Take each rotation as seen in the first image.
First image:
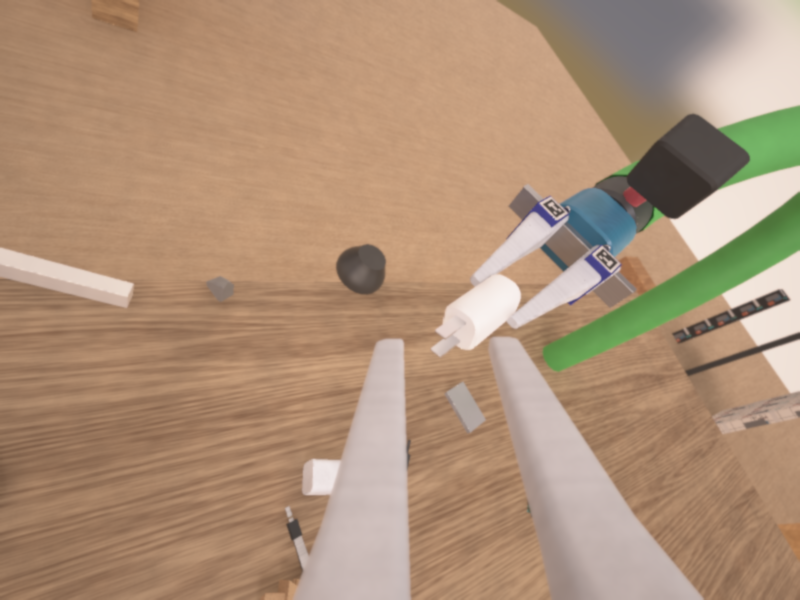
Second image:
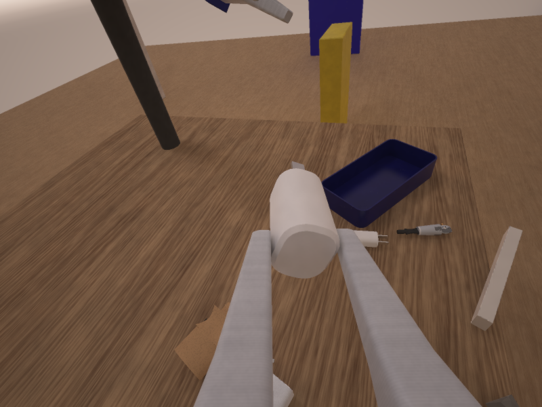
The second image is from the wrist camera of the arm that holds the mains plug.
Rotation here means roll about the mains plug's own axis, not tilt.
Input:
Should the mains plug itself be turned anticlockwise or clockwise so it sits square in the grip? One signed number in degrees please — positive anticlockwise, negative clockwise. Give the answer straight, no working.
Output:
-20

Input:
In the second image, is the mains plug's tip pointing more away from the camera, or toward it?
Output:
Away
